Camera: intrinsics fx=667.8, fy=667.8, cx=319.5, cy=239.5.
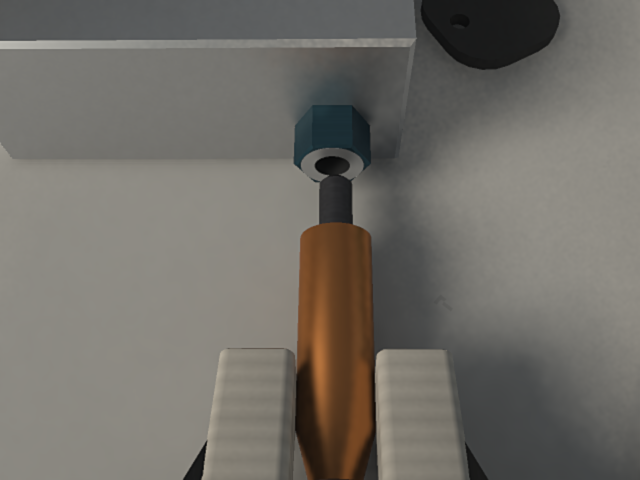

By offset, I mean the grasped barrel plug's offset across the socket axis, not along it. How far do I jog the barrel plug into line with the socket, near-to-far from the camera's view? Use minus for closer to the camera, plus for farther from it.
-2.4 mm

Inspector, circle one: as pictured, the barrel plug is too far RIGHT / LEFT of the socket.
Right

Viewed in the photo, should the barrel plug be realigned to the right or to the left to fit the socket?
Left

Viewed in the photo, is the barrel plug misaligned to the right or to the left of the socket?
Right
